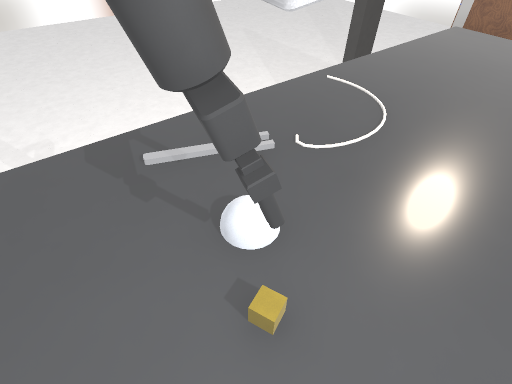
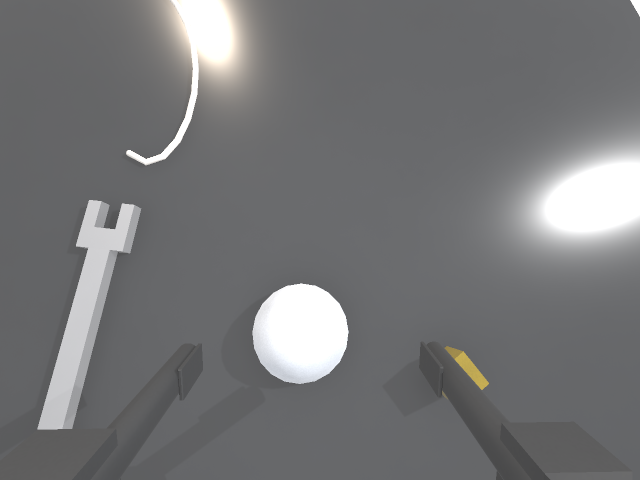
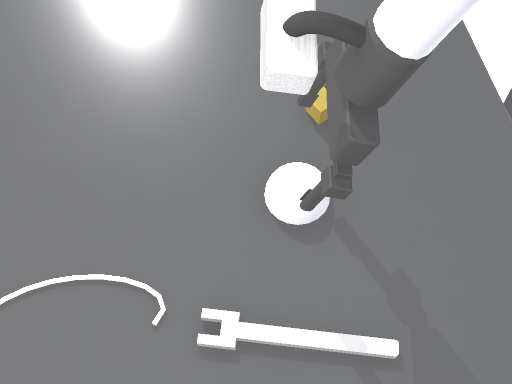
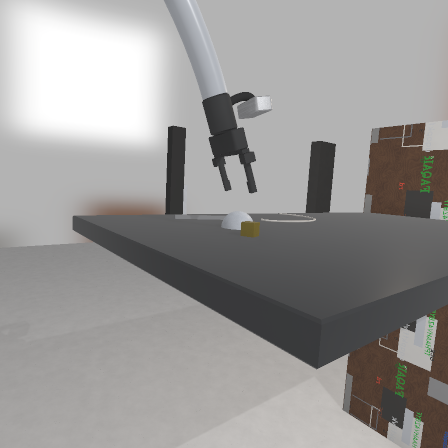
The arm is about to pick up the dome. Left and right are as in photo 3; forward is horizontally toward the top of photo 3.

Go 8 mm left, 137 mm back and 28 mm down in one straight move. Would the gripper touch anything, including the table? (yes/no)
no
